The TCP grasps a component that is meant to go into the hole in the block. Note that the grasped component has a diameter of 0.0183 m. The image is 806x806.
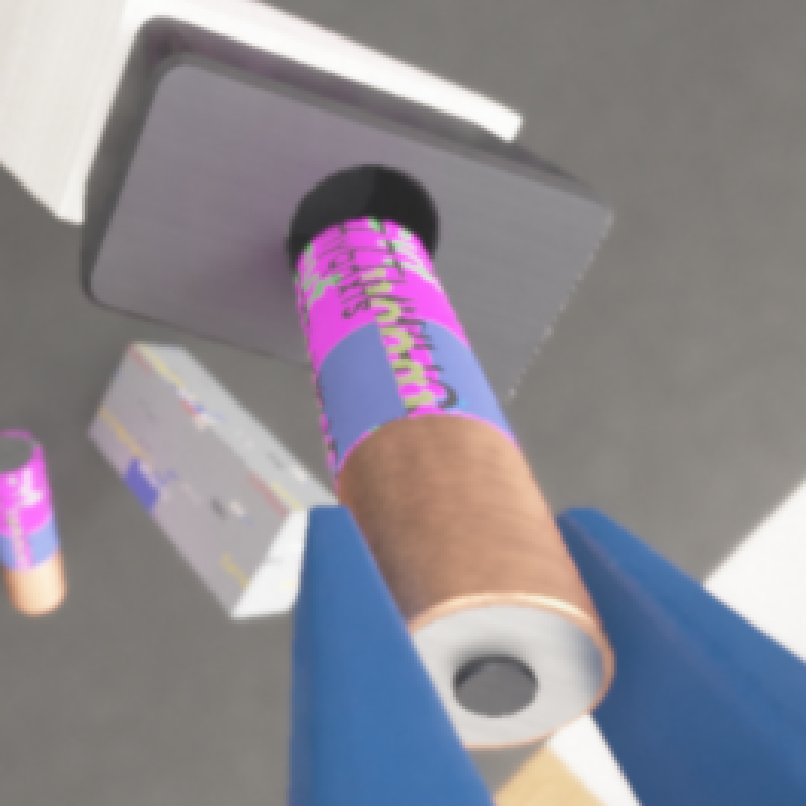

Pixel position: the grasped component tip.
(360, 278)
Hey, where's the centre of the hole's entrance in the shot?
(362, 239)
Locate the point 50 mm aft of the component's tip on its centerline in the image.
(446, 539)
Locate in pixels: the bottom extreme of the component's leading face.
(352, 332)
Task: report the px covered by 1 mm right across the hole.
7.0
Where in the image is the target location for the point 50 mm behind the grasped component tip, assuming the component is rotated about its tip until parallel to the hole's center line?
(512, 493)
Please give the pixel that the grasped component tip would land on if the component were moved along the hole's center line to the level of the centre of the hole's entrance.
(355, 270)
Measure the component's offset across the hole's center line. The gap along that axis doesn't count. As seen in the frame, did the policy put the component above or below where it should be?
Below
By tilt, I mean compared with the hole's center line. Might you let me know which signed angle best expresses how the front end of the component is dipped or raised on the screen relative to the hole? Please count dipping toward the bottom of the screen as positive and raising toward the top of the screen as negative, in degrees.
-6°
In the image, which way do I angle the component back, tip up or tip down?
Tip down
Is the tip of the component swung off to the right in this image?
Yes.
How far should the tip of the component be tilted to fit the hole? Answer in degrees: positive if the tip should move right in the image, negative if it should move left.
-6°
